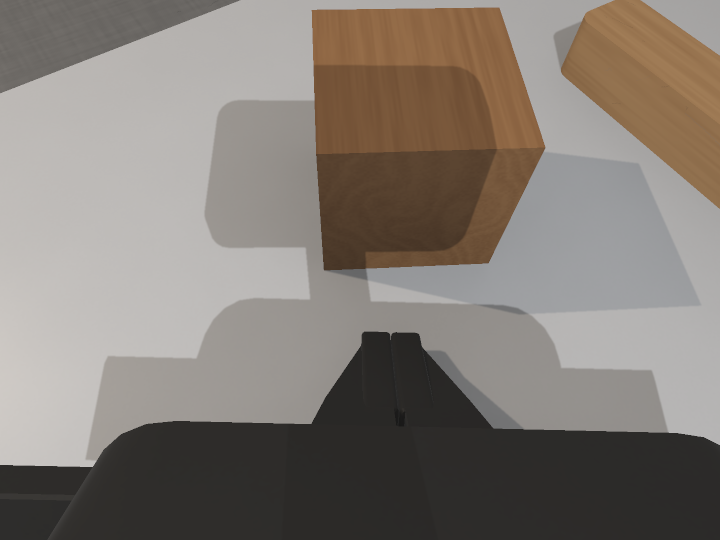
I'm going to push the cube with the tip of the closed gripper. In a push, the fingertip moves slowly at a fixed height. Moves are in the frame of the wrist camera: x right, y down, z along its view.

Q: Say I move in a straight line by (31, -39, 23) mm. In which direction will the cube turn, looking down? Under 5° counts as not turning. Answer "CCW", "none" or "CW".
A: CCW
